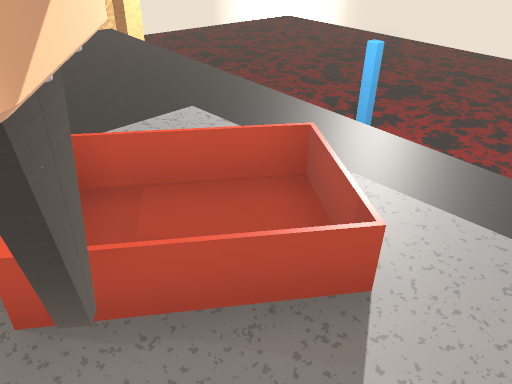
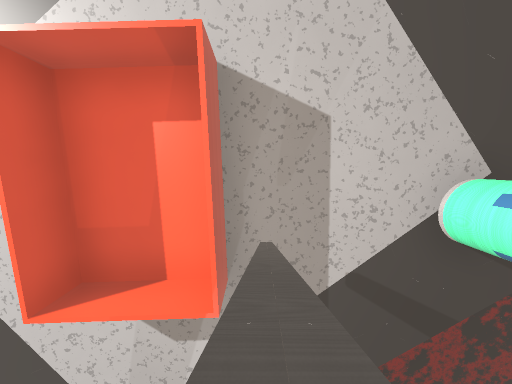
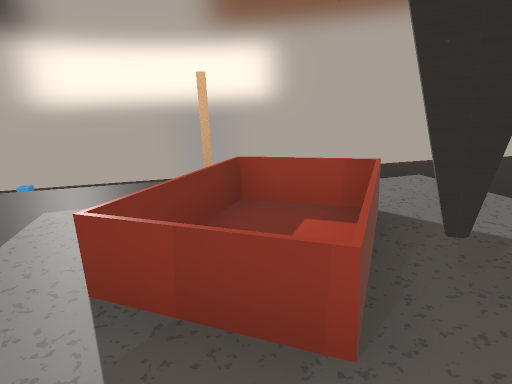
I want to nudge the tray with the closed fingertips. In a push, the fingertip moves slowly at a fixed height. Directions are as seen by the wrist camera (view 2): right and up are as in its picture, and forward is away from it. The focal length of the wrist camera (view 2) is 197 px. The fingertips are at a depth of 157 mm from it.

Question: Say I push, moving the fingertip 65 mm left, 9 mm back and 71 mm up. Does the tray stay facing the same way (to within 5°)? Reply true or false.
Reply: false

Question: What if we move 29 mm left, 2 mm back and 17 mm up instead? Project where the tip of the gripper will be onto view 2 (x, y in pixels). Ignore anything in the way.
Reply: [229, 229]

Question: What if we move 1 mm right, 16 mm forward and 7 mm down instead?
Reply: [265, 252]

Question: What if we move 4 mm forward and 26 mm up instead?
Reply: [265, 216]
